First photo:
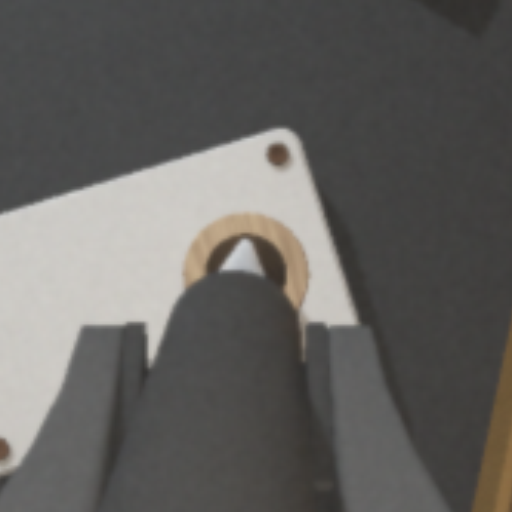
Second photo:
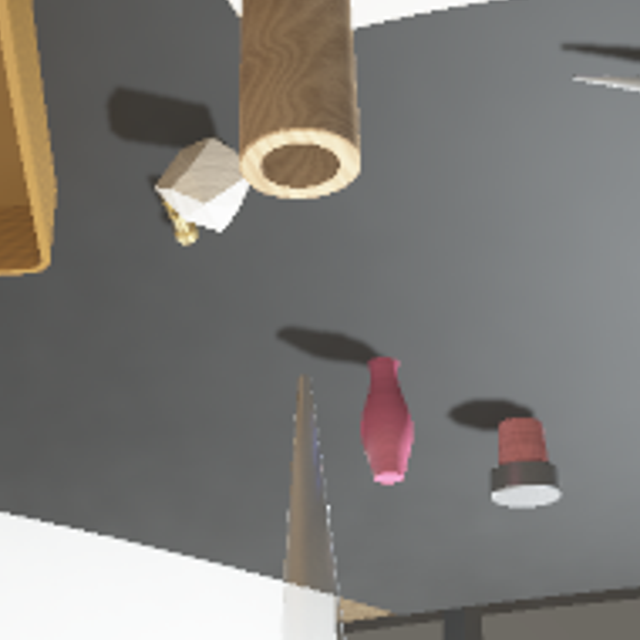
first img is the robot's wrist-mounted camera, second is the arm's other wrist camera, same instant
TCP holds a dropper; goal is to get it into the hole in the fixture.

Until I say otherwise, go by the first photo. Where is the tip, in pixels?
(245, 246)
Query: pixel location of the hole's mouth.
(246, 274)
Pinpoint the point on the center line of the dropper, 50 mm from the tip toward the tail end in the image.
(235, 327)
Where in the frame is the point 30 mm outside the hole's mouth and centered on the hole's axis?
(245, 248)
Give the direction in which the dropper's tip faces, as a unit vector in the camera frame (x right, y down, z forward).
[0.02, -0.22, 0.98]
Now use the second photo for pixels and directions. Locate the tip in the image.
(304, 378)
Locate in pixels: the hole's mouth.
(299, 166)
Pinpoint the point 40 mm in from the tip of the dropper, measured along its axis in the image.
(311, 606)
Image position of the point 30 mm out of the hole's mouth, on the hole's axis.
(303, 311)
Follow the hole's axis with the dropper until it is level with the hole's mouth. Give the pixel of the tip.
(298, 161)
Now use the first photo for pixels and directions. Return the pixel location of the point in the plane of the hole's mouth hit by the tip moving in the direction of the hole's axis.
(246, 283)
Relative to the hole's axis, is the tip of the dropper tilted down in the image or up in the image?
up
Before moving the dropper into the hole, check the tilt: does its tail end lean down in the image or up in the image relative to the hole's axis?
down
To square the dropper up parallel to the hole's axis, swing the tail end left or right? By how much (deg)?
right, 1 degree
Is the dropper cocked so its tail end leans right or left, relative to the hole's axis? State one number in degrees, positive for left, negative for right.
+1
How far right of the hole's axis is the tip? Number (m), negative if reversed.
+0.0001
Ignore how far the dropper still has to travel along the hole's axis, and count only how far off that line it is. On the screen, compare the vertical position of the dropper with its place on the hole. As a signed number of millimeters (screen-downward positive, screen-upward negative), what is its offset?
+1.5 mm
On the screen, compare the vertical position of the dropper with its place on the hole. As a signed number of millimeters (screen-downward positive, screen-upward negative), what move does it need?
-1.5 mm
